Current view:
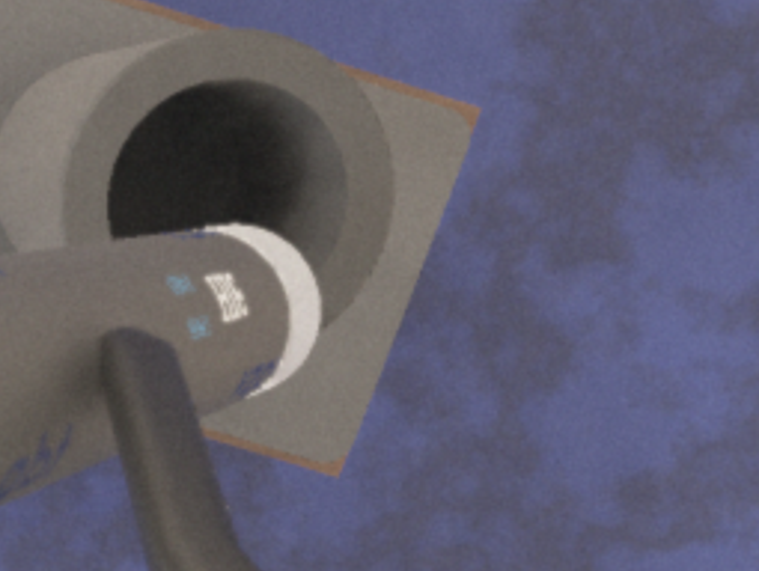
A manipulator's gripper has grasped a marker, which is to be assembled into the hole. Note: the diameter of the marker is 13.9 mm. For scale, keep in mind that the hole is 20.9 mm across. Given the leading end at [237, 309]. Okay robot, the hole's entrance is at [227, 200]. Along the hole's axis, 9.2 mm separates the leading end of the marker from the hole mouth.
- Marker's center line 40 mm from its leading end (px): [28, 367]
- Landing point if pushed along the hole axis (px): [209, 295]

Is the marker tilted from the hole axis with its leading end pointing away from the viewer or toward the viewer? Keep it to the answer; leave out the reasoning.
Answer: Away

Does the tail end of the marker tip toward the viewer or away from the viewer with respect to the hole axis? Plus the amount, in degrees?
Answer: Toward, 31.3°

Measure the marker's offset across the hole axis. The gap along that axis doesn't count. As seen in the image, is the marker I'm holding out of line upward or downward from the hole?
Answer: downward

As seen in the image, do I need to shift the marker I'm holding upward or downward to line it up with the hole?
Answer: upward
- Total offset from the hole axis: 8.4 mm
